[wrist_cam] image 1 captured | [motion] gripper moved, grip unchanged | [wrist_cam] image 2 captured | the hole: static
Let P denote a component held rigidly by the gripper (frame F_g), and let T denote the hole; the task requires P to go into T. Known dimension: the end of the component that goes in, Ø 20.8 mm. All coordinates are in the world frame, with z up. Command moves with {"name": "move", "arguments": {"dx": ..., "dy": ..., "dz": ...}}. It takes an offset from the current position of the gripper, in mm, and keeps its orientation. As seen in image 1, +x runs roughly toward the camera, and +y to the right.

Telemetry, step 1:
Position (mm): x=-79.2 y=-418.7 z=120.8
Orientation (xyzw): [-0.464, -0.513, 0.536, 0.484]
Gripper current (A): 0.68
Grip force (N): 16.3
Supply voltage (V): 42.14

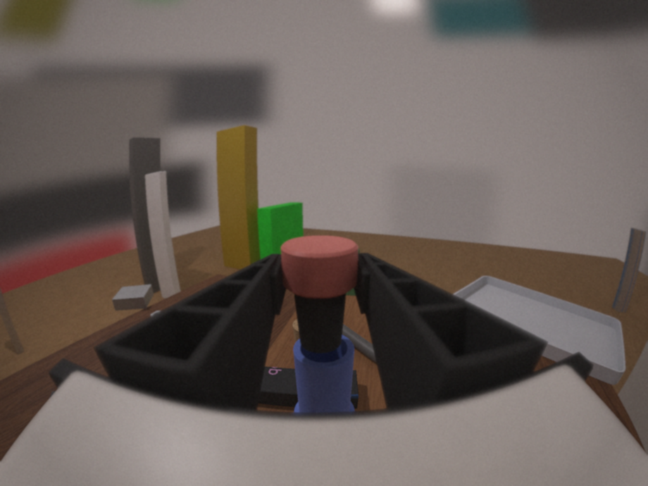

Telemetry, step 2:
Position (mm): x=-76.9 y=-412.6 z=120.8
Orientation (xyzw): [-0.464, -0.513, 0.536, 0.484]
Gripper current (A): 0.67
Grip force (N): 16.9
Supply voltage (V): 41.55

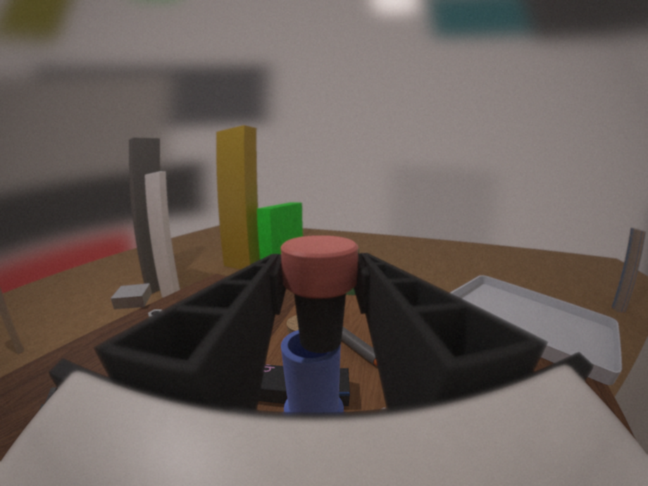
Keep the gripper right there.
{"name": "move", "arguments": {"dx": 0.0, "dy": 0.0, "dz": 0.0}}
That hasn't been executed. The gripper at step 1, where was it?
x=-79.2 y=-418.7 z=120.8
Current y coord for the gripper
-412.6
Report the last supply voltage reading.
41.55 V
